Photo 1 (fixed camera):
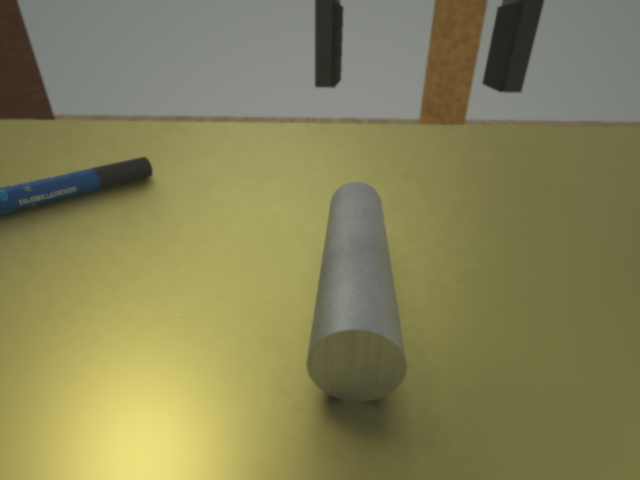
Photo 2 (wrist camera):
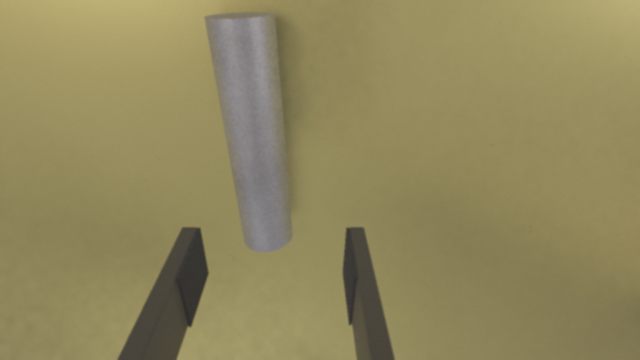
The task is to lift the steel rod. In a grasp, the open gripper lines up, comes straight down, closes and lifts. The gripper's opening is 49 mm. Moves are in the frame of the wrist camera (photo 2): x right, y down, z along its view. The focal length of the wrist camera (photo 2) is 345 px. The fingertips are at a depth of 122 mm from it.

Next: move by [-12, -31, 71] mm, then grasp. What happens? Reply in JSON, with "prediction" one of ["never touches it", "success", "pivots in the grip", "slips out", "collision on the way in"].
{"prediction": "success"}

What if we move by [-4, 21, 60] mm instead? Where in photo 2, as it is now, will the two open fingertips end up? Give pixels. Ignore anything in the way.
[235, 267] and [329, 267]

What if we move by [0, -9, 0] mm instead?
[205, 225] and [344, 225]
